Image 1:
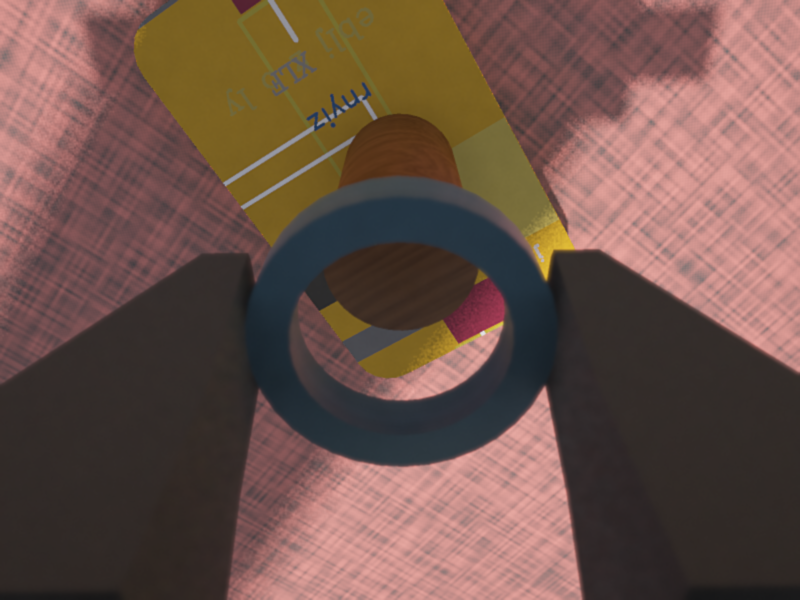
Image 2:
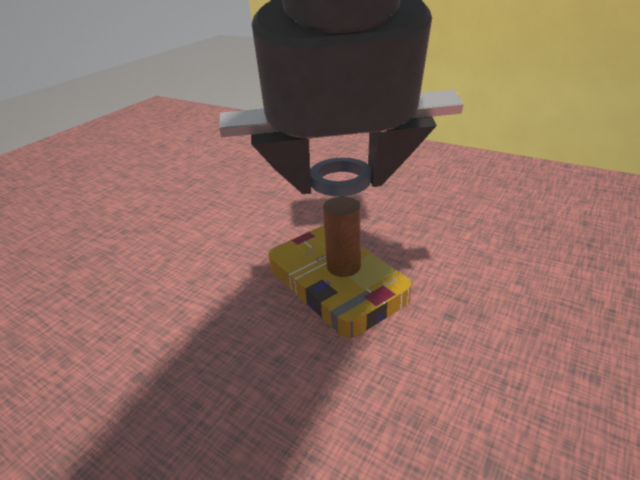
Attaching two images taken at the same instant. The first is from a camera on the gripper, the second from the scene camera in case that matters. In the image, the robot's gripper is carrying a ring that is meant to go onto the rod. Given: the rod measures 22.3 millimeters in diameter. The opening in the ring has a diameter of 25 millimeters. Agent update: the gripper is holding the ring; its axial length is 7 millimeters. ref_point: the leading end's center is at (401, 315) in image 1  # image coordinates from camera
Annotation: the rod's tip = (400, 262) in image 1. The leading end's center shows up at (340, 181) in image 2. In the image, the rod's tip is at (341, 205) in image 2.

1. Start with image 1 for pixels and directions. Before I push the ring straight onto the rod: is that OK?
Yes. It's lined up and straight, so guide it straight on.
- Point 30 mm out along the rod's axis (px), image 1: (402, 381)
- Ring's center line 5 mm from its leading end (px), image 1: (401, 335)
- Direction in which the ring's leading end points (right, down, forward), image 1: [0.00, -0.46, 0.89]
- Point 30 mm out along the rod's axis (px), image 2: (339, 159)
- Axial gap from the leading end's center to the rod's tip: 15.9 mm
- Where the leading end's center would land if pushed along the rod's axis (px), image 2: (341, 205)
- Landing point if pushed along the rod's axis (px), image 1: (400, 261)

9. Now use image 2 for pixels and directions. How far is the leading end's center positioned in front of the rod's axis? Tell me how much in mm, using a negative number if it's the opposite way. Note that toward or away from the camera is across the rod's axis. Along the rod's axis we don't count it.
-0.1
